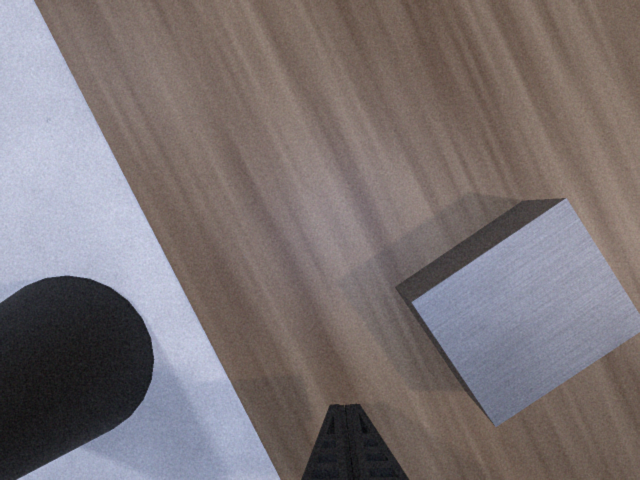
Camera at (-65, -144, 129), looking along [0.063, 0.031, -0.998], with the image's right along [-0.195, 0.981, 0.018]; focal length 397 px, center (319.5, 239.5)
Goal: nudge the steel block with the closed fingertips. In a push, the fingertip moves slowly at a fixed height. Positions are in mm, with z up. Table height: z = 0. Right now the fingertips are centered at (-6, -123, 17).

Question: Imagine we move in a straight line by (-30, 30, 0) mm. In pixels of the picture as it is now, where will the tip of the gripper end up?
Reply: (467, 346)

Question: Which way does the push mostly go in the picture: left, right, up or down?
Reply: right

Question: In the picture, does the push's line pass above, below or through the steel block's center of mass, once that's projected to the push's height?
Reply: Through it

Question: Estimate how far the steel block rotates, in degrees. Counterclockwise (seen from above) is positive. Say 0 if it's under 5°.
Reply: 0
